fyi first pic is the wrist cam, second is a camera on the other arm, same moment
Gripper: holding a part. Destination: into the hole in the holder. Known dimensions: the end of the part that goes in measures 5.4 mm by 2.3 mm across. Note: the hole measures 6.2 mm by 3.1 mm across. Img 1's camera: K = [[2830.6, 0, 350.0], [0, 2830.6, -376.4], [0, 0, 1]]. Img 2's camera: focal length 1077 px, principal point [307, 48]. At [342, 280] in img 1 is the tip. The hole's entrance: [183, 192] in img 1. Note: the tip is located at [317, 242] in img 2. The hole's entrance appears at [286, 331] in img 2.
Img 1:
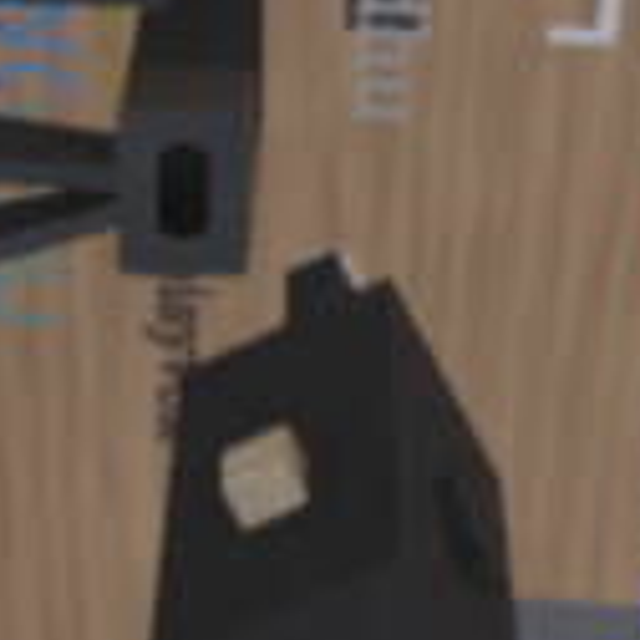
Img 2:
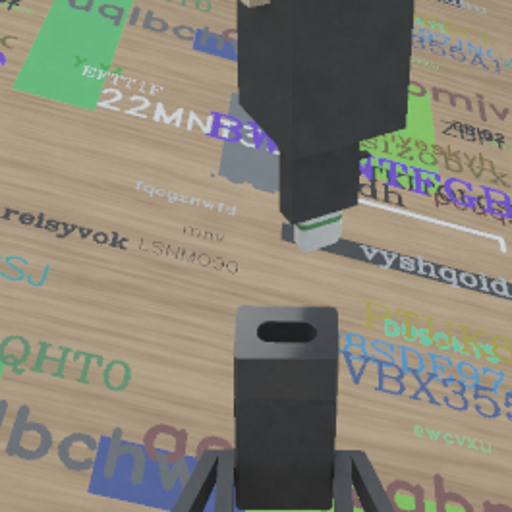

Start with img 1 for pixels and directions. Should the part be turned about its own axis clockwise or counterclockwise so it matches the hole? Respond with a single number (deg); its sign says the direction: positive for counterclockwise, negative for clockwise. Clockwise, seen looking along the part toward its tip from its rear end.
-28

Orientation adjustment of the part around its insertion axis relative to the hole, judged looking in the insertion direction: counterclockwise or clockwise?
clockwise

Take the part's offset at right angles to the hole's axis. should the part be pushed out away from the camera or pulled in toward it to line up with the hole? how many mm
pulled in toward the camera, 3 mm

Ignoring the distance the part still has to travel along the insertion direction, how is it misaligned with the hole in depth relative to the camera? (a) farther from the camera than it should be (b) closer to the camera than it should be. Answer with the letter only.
a

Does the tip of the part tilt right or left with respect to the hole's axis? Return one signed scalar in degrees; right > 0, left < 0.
-1

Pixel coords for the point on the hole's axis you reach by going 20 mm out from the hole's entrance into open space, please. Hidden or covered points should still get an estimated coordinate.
[158, 358]

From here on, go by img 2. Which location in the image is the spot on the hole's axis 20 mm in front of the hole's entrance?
[289, 176]

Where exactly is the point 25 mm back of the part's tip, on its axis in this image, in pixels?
[322, 45]

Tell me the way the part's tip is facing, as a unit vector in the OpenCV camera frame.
[-0.01, 0.88, 0.47]

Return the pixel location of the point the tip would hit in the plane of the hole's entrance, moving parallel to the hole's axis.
[316, 272]

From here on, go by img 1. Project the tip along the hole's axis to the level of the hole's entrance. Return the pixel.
[343, 246]

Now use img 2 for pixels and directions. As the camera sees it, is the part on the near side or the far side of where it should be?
the far side
